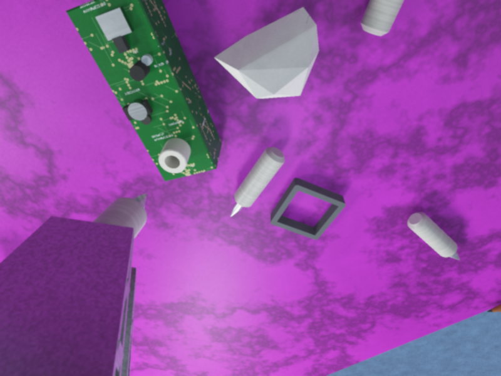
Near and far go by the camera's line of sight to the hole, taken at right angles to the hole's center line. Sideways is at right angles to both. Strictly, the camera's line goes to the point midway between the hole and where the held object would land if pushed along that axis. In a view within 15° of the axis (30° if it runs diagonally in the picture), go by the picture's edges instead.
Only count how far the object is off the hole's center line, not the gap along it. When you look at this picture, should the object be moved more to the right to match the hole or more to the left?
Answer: right
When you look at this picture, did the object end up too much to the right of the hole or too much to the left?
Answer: left
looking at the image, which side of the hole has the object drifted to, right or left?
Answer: left
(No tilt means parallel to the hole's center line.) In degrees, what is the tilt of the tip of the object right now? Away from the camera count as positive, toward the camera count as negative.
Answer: +12°
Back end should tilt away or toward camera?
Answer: away
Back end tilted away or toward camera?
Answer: toward
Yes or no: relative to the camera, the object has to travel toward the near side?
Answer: No
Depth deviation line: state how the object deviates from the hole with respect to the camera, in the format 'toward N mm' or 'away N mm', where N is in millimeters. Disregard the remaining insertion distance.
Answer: toward 1.5 mm
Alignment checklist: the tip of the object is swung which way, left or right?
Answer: right
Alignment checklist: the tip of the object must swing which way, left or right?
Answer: left
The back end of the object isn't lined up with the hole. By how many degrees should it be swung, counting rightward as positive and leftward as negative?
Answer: +8°
